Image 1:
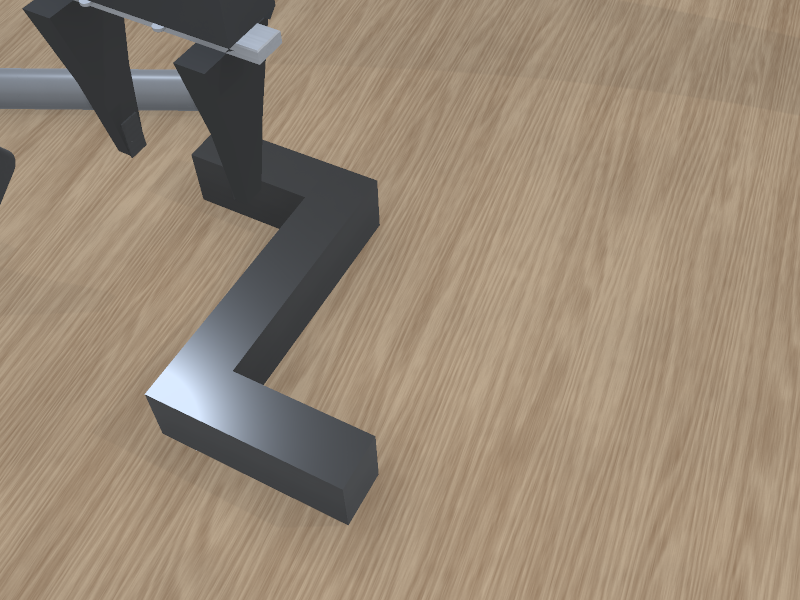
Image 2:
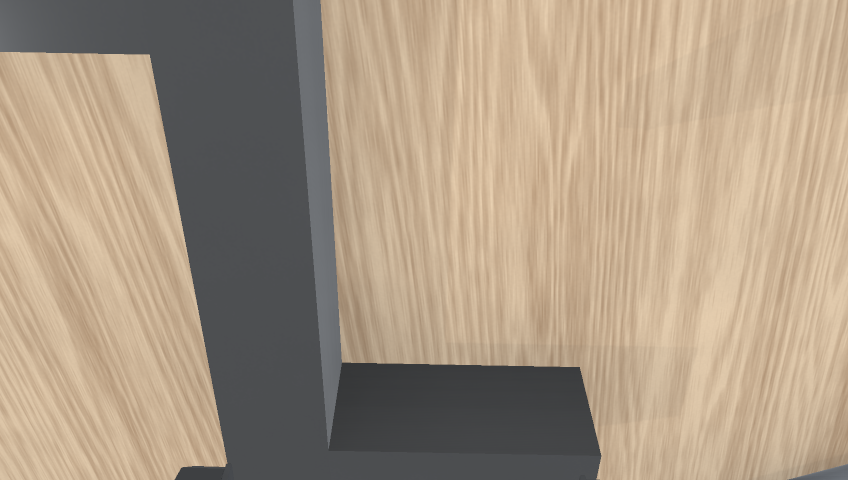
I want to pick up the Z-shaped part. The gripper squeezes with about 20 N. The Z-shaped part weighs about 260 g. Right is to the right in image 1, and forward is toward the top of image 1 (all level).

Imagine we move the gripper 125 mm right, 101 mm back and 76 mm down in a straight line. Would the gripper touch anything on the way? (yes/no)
no
